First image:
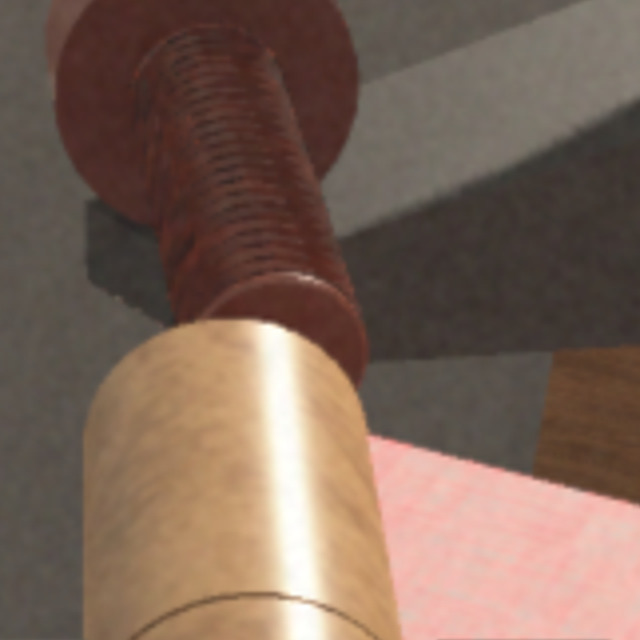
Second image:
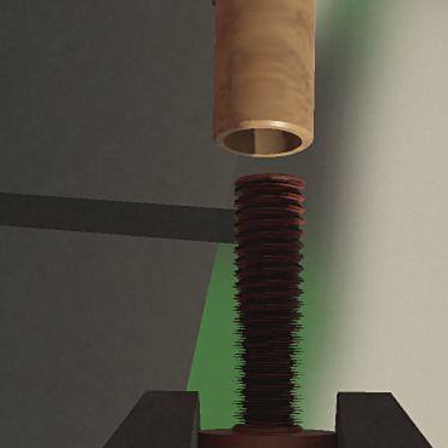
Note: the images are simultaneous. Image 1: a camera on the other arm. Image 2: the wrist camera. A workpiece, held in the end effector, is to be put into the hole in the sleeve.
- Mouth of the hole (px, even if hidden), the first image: [224, 442]
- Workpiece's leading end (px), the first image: [277, 361]
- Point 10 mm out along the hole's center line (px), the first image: [214, 327]
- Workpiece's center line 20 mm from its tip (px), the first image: [224, 157]
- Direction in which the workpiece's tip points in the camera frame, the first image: [0.12, 0.55, -0.83]
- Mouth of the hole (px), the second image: [262, 142]
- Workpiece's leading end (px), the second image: [269, 181]
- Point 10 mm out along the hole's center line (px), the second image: [260, 229]
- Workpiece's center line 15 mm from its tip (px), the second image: [268, 318]
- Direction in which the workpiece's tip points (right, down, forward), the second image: [0.01, -1.00, 0.02]
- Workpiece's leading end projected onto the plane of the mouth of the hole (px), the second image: [270, 134]
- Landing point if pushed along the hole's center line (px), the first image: [285, 422]

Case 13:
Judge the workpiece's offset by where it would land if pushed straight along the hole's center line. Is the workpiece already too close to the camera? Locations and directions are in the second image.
Yes

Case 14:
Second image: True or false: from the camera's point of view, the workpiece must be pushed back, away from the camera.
True

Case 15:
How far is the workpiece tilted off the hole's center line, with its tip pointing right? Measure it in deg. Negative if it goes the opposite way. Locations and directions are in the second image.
-1

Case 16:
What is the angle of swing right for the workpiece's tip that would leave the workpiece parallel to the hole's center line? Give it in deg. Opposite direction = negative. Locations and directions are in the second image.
1

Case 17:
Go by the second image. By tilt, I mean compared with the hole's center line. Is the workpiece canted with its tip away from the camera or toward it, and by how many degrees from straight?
Tip toward the camera, 4°

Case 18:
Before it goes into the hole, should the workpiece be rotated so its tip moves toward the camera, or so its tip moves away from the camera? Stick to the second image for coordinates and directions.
It should be rotated so its tip moves away from the camera.

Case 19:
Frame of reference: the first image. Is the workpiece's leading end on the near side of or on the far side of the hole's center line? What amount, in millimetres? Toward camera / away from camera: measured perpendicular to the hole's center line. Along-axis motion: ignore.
0.6 mm to the near side
